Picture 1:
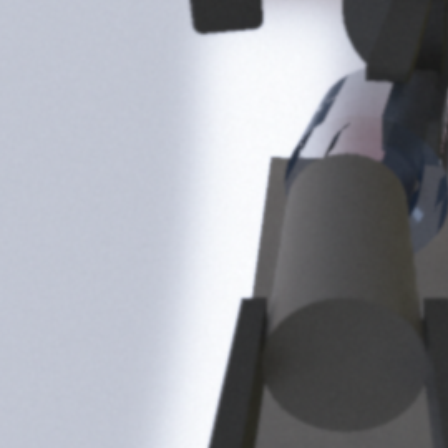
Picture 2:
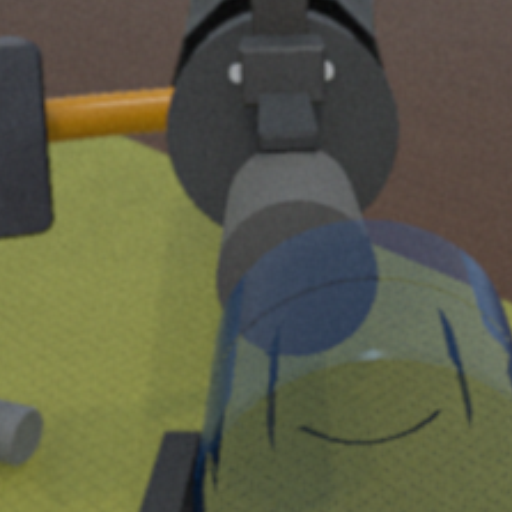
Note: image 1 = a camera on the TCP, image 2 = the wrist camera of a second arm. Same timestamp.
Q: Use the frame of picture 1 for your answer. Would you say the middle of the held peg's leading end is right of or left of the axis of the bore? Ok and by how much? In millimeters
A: 2.8 mm left
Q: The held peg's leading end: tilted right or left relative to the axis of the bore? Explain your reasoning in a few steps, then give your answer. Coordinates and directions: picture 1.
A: Leading end at (347,207)
30 mm back along its center line: (345,291)
If it were straight, that would be at (314,294)
The difference has a component of 28.4 px right
At about 5.7 px/mm, that's 28.4 / 5.7 = 5.0 mm
Its rear end leans asin(5.0 / 30) = 10° that way, so its leading end points left
Answer: Left
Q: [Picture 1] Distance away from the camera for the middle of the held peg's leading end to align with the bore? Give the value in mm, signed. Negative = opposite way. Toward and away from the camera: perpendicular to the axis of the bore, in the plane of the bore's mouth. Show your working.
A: Picture 1: leading end at (347,207), bore at (365,192)
Picture 2: leading end at (297,279), bore at (363,354)
Let g be the gap along the axis, d the offset away from picture 1's camera, and s the offset to the right in picture 1
s ≈ -2.8 mm
In picture 1 it looks 4.3 mm out along the axis: 0.52 g + 0.85 d + 0.01 s = 4.3
In picture 2 it looks -9.1 mm across the axis (right is positive): 0.97 d + 0.22 s = -9.1
Solving: g = 22.6 mm, d = -8.7 mm
Answer: 8.7
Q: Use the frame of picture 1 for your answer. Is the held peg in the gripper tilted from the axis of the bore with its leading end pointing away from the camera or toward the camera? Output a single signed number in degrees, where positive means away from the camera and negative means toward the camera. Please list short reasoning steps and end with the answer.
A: If it were straight, the held peg would be seen about 33° from end-on
It's seen about 29° from end-on
Its rear end leans 33 - 29 = 4° toward the camera, so its leading end points away from the camera
Answer: 4
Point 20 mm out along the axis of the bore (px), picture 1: (349,237)
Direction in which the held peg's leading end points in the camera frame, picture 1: [0.02, -0.36, 0.93]
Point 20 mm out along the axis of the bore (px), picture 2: (356,284)
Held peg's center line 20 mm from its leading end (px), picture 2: (294,245)
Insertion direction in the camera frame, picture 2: [0.07, 0.35, -0.93]
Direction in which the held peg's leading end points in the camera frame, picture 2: [0.10, 0.17, -0.98]
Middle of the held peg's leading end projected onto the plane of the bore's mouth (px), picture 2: (296,356)
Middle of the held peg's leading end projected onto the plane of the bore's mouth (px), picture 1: (365,158)
